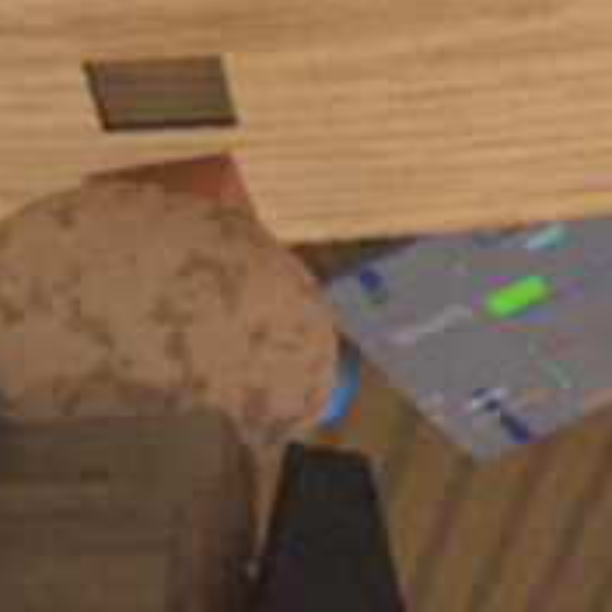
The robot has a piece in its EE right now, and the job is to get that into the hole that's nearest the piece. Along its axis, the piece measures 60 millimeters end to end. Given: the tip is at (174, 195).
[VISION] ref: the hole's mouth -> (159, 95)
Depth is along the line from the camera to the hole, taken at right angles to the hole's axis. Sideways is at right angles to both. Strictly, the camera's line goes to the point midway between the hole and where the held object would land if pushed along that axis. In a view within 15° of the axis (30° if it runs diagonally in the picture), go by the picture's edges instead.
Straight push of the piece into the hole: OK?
Not yet. Roll the piece 7.1 deg clockwise, as seen from its rear end. Move the piece 4.7 mm left and 2.6 mm closer to the camera. Then guide it straight in.
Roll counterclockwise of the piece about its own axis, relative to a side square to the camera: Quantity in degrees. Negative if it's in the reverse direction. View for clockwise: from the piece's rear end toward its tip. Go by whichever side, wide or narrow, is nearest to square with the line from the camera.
31.8
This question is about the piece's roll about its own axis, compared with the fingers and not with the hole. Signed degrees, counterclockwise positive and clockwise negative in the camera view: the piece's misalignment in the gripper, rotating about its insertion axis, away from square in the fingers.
19.5°
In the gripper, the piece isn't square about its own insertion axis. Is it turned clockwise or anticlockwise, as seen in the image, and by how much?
anticlockwise, 19.5°
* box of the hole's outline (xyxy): [81, 54, 238, 132]
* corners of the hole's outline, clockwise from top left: (81, 61), (220, 54), (238, 126), (103, 132)
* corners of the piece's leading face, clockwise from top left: (92, 172), (228, 150), (257, 216), (125, 236)
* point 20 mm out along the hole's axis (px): (118, 213)
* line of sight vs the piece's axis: 41.0 deg
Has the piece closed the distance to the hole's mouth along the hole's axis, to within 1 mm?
no
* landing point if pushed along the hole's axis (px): (194, 127)
